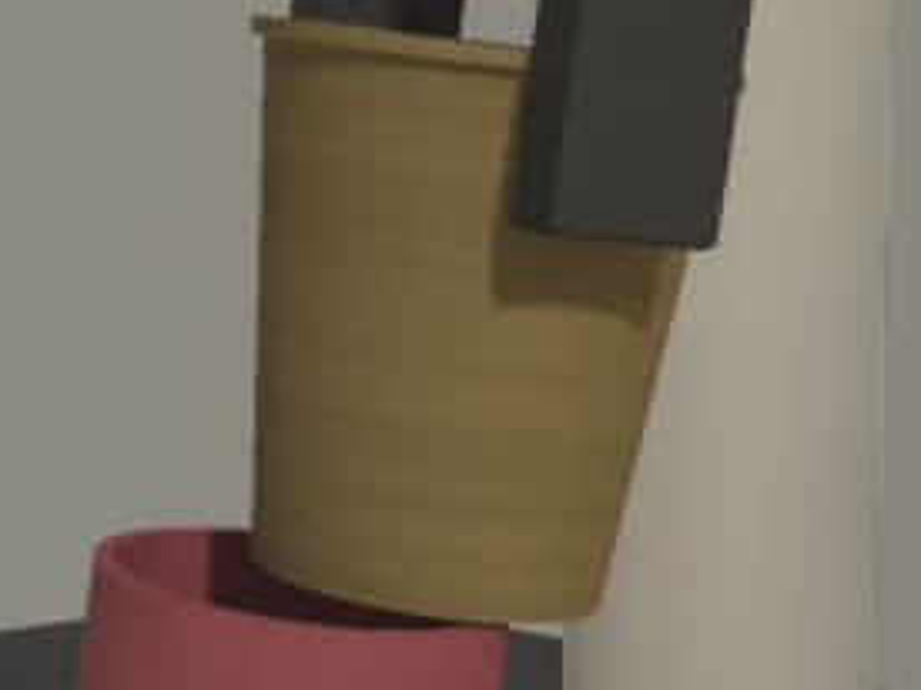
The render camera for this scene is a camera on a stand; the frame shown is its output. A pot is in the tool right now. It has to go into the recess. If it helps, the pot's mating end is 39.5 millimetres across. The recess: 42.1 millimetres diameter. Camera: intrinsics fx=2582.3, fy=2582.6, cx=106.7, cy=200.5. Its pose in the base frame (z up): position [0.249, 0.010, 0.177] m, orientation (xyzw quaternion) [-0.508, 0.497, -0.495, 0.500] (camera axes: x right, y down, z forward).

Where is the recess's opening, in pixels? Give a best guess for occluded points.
(301, 577)

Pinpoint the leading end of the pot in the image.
(424, 575)

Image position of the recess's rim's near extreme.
(291, 621)

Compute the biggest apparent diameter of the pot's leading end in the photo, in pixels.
351 px

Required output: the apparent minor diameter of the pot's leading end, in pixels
74 px

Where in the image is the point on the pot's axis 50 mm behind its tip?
(483, 138)

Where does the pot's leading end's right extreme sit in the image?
(599, 601)

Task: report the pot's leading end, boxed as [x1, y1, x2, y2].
[252, 533, 599, 623]

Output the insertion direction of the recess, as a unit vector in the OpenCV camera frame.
[-0.12, 0.99, 0.08]

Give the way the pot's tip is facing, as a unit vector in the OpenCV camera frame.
[-0.12, 0.99, 0.08]

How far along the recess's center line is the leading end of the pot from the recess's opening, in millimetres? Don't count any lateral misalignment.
0.8 mm

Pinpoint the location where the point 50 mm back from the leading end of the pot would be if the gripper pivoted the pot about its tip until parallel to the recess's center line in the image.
(483, 138)

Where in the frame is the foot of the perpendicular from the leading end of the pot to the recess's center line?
(302, 570)

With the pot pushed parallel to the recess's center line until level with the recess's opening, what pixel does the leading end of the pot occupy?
(423, 582)

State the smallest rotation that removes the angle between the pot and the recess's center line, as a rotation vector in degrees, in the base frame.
[0, 0, 0]

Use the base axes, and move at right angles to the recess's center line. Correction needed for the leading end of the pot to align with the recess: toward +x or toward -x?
-x

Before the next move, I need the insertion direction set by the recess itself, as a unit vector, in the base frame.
[0.07, 0.12, -0.99]

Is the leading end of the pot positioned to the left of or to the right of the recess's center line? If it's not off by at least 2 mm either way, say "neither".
right

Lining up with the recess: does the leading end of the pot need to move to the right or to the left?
left

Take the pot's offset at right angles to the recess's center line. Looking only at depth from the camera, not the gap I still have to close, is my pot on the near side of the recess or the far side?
It's on the far side.

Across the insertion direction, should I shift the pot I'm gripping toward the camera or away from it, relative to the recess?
I should shift it toward the camera.

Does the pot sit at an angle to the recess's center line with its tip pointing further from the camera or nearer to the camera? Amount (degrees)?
0.0 degrees
